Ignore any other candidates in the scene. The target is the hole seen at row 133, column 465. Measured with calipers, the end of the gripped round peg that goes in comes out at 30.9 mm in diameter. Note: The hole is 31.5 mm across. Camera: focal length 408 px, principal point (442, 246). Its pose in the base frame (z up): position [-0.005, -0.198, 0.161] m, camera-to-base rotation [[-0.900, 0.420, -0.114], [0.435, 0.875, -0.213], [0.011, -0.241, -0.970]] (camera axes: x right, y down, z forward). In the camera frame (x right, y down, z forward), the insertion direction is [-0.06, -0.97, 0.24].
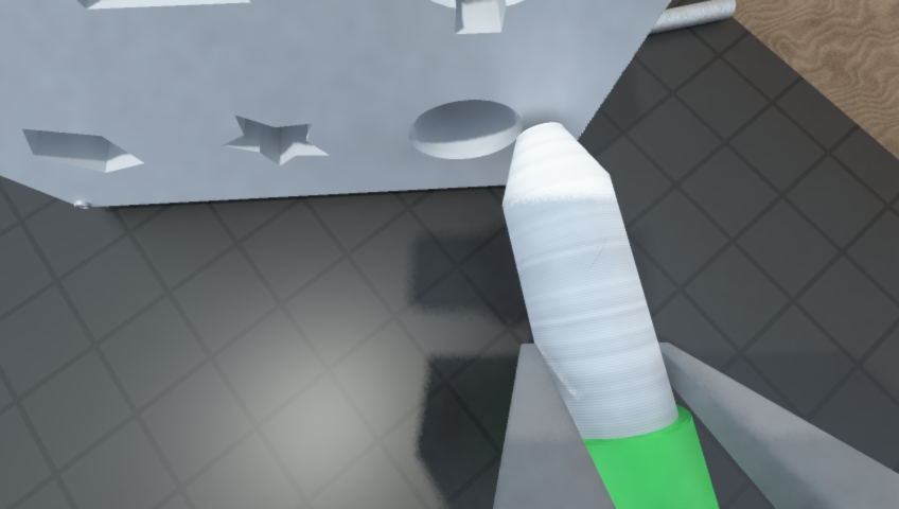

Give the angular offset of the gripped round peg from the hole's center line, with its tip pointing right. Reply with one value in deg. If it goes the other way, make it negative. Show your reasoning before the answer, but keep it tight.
Tip at (539, 134)
50 mm back along its center line: (582, 299)
If it were straight, that would be at (561, 301)
The difference has a component of 23.2 px right
At about 3.79 px/mm, that's 23.2 / 3.79 = 6.1 mm
Its tail end leans asin(6.1 / 50) = 7° that way, so its tip points left
Final answer: -7

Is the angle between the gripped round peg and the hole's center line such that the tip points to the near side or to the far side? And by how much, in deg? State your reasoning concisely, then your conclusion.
If it were straight, the gripped round peg would be seen about 63° from end-on
It's seen about 68° from end-on
Its tail end leans 68 - 63 = 5° to the far side, so its tip points to the near side
Final answer: 5° to the near side

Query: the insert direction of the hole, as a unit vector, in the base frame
[-0.38, -0.93, 0.00]

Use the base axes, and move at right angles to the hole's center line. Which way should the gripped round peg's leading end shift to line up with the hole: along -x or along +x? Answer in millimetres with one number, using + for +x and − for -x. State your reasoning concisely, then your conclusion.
Move right ≈ -21.8 mm, along [-0.91, 0.37, 0.20]
Move to the far side ≈ -3.4 mm, along [-0.19, 0.08, -0.98]
x: -21.8 × -0.91 + -3.4 × -0.19 = 20.5 mm
Final answer: 20.5

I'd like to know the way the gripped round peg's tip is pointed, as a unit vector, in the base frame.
[-0.25, -0.97, 0.06]

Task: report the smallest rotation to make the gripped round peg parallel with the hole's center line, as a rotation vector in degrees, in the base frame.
[3, -1, -8]

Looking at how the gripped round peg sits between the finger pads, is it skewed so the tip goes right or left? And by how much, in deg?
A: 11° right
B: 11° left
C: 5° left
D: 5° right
B

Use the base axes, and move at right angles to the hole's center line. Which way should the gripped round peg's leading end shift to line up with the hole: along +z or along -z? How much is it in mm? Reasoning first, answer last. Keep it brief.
Move right ≈ -21.8 mm, along [-0.91, 0.37, 0.20]
Move to the far side ≈ -3.4 mm, along [-0.19, 0.08, -0.98]
z: -21.8 × 0.2 + -3.4 × -0.98 = -1.0 mm
Final answer: 1.0 mm -z
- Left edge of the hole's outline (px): (414, 141)
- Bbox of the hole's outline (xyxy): [413, 103, 517, 157]
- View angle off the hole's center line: 61°
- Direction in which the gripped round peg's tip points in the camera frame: [-0.20, -0.96, 0.18]
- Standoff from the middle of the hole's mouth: 2.2 mm
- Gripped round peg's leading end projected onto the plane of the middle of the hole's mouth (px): (538, 127)
